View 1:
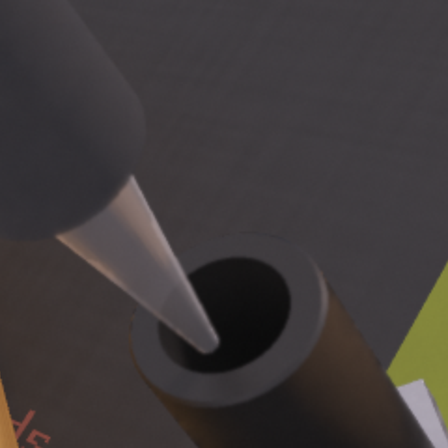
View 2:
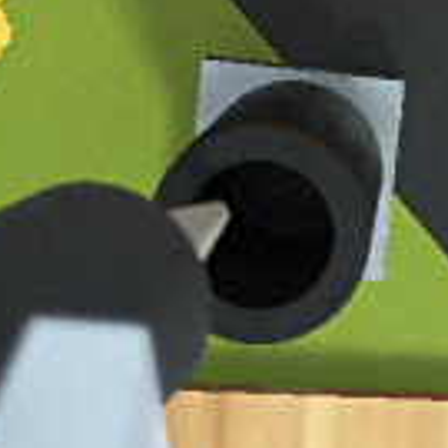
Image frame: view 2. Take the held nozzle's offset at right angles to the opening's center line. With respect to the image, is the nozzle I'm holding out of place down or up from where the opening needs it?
up

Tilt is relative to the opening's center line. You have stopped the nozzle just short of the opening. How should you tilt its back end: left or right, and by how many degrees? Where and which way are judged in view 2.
Right, 7°

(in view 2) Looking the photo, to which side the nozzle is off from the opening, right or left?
Left

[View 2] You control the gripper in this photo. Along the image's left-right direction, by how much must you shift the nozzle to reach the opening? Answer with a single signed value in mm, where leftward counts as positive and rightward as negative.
-3.6 mm
